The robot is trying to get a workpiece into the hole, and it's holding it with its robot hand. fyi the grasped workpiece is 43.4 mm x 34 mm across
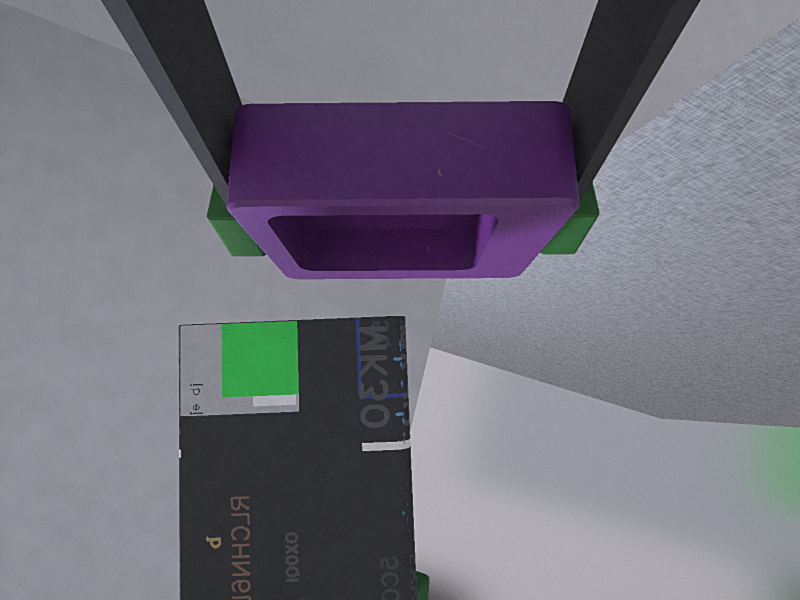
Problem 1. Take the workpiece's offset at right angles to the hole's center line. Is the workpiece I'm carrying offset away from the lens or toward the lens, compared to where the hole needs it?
It's offset away from the lens.
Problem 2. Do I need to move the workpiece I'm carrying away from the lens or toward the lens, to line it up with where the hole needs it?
I need to move it toward the lens.
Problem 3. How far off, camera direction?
2.2 mm too far from the camera.
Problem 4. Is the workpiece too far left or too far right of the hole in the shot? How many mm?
Left, 17.3 mm
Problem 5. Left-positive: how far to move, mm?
-17.3 mm
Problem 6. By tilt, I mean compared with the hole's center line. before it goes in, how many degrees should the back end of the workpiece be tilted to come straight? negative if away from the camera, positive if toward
+8°
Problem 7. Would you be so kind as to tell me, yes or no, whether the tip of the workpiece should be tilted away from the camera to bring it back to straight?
Yes
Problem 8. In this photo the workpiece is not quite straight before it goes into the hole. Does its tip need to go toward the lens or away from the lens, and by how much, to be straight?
Away from the lens, 8°
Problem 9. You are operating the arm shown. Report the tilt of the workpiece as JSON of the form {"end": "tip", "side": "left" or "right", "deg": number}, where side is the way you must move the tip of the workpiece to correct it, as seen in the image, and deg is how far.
{"end": "tip", "side": "right", "deg": 3}
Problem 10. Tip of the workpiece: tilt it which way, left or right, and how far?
3° to the right
